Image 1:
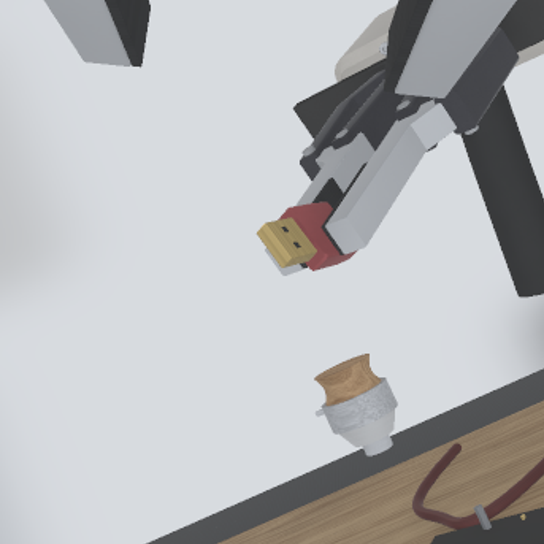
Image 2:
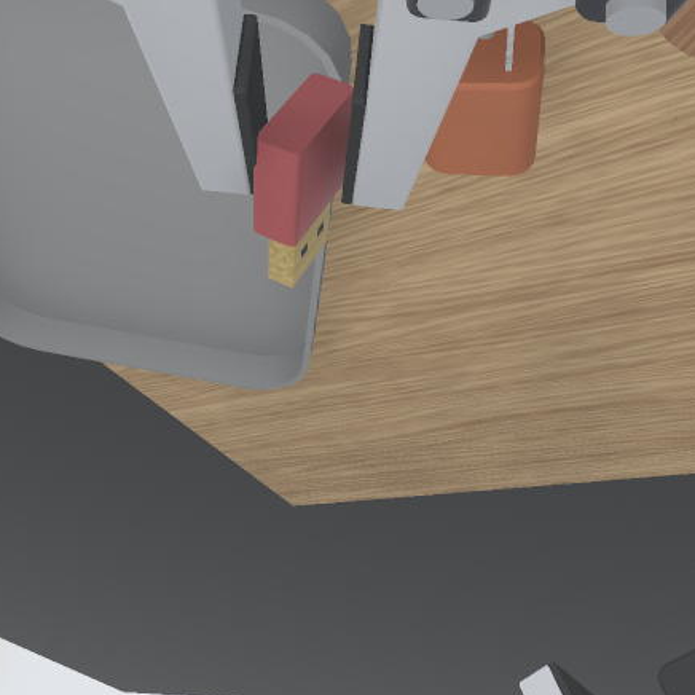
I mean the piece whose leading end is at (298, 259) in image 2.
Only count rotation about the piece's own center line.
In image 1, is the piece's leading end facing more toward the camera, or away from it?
toward
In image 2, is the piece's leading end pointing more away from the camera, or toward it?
away
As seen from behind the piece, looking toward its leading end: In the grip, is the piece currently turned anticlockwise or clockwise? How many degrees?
23° clockwise
